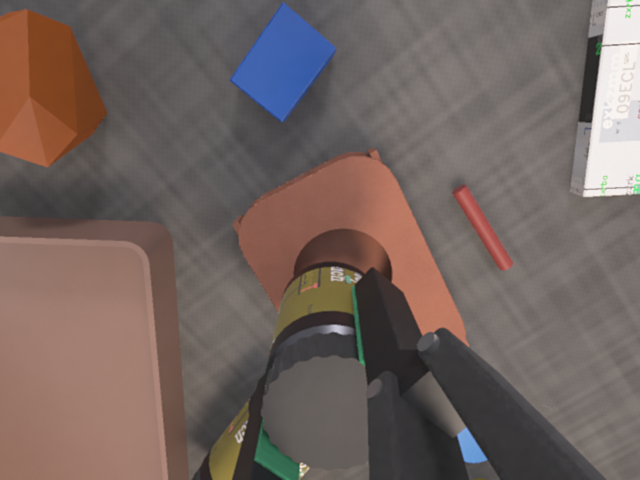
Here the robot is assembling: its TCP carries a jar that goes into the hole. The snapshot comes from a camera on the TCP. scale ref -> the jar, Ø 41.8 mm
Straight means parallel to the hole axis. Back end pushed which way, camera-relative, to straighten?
Toward the camera.

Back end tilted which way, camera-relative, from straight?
Away from the camera.

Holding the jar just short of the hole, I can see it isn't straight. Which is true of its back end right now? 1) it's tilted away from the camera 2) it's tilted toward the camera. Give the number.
1

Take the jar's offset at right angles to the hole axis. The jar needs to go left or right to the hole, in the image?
Right

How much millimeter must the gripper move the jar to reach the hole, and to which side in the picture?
6.0 mm to the right

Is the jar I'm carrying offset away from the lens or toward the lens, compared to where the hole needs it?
It's offset away from the lens.

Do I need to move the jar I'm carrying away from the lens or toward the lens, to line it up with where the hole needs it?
I need to move it toward the lens.

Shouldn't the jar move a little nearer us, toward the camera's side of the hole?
Yes
